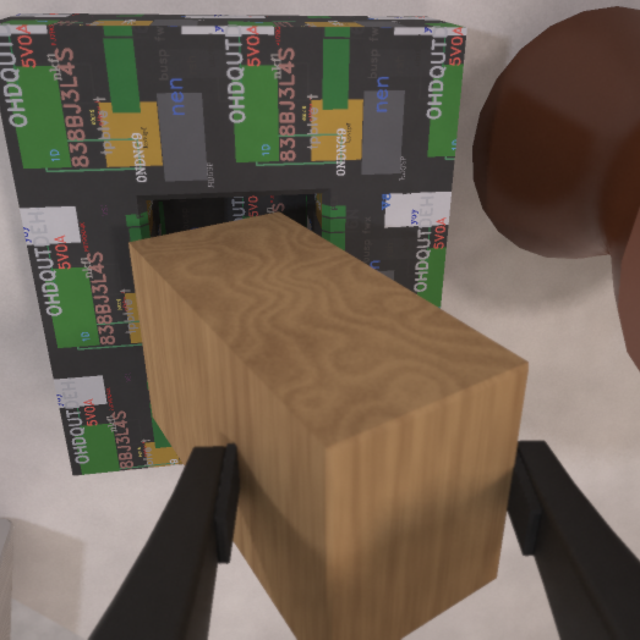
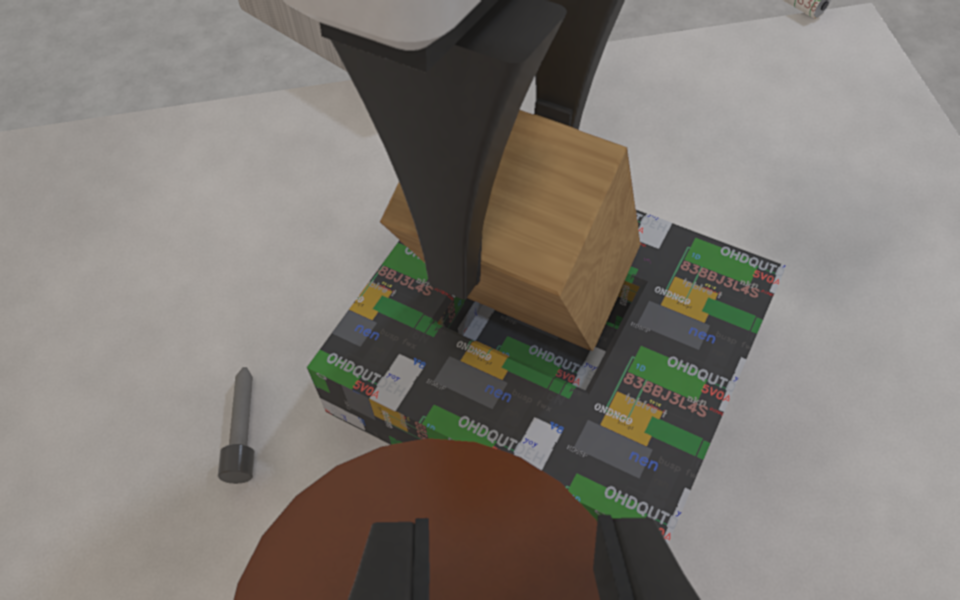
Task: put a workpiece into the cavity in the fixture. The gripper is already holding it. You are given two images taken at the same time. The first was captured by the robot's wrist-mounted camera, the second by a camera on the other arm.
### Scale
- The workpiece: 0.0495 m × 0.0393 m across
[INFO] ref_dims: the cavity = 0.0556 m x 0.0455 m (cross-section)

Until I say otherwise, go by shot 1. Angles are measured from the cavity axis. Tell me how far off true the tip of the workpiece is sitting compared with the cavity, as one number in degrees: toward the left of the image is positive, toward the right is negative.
23°
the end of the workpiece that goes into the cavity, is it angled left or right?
left
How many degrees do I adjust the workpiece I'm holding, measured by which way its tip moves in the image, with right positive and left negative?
23°
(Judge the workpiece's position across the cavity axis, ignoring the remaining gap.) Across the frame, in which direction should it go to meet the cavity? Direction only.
right
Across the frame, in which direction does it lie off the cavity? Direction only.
left
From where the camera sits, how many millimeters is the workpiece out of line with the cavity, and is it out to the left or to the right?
7.4 mm, to the left
